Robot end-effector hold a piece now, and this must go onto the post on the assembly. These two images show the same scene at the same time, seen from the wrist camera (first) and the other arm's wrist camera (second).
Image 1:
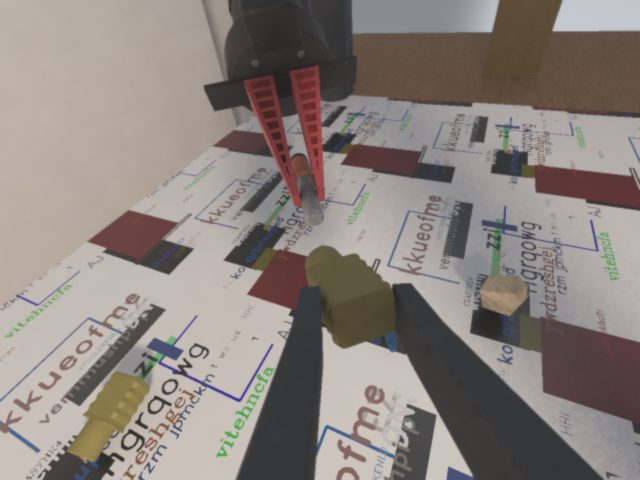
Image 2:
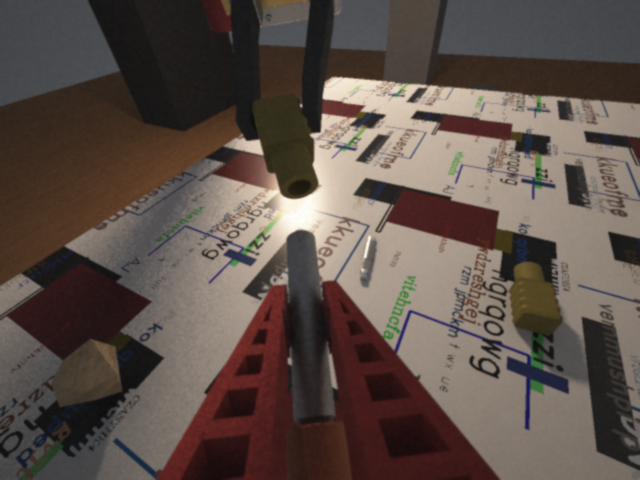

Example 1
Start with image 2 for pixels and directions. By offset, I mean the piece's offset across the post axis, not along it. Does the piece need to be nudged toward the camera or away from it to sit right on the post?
Toward it
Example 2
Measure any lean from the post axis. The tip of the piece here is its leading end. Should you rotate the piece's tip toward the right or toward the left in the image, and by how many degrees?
Toward the left, 10.1°
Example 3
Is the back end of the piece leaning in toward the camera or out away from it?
toward
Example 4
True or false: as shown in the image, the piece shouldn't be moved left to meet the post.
False
